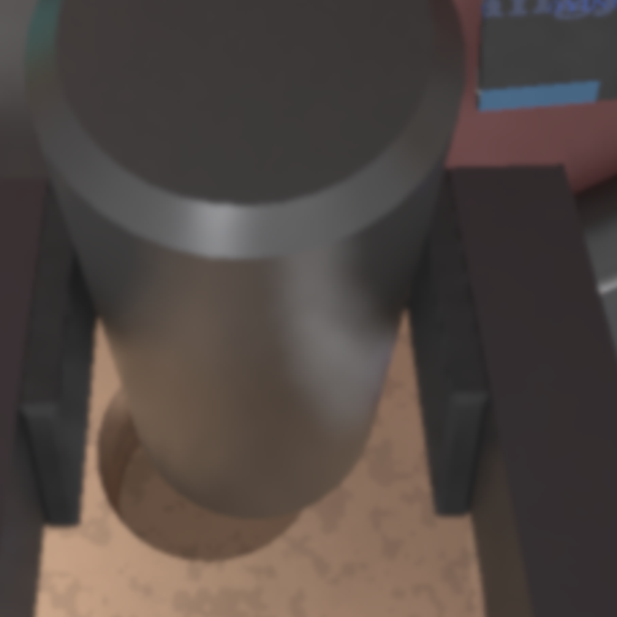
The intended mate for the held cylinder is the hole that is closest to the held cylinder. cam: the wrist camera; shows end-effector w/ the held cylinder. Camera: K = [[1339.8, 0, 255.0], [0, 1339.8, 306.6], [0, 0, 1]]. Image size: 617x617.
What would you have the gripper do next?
Shift the held cylinder 5 mm to the left and 1 mm toward the viewer. Then guide it straight in.
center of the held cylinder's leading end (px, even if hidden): (254, 405)
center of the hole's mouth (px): (208, 448)
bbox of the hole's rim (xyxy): [96, 343, 321, 561]
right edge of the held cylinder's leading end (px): (353, 396)
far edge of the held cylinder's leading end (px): (245, 312)
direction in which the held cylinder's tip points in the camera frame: [0.01, 0.35, 0.94]
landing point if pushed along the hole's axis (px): (255, 433)
